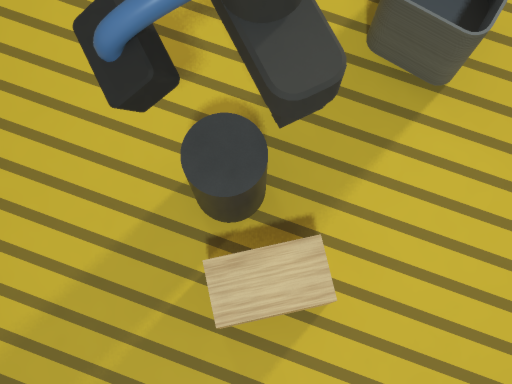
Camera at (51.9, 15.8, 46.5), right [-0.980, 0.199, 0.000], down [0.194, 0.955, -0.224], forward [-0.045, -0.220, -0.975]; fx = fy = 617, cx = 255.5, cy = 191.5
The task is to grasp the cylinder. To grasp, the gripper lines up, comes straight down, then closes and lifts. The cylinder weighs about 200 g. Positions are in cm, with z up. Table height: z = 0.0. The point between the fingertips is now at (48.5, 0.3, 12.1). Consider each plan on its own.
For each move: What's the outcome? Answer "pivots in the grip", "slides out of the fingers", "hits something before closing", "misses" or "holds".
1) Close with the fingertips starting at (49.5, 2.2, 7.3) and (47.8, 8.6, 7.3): hits something before closing
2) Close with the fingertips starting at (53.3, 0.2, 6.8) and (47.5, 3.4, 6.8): slides out of the fingers
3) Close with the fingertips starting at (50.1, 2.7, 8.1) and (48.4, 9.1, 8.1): hits something before closing
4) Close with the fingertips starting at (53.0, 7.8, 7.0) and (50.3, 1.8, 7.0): holds
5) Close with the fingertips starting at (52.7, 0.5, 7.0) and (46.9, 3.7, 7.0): slides out of the fingers
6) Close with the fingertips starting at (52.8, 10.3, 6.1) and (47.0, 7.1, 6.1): misses
